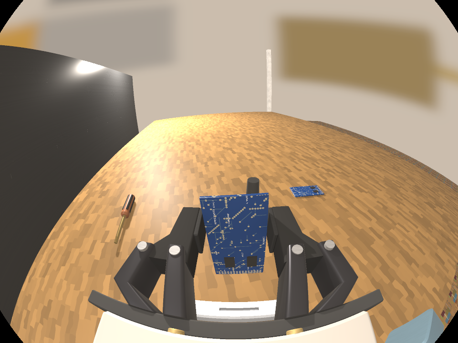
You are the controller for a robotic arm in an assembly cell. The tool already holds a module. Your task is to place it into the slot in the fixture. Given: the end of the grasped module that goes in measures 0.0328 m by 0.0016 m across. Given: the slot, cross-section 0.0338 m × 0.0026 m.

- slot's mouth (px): (239, 309)
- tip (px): (239, 273)
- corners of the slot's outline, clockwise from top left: (219, 307), (258, 307), (258, 309), (219, 310)
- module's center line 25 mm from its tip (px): (237, 251)
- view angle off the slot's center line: 16°
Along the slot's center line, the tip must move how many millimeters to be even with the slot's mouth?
Unclear at this size: about 38 to 55 mm. A closer look would help.
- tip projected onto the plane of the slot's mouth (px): (238, 295)
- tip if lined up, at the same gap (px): (240, 291)
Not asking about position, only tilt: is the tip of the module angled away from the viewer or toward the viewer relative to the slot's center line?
toward
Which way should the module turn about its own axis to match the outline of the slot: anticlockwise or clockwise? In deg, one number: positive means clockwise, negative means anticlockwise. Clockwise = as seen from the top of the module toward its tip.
0
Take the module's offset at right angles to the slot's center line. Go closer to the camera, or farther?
Closer.
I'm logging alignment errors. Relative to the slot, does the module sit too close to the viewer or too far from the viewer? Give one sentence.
It sits too far from the viewer.
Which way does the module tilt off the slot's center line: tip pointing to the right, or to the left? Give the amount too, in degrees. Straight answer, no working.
3° right
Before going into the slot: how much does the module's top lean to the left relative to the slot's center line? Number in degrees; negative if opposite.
+3
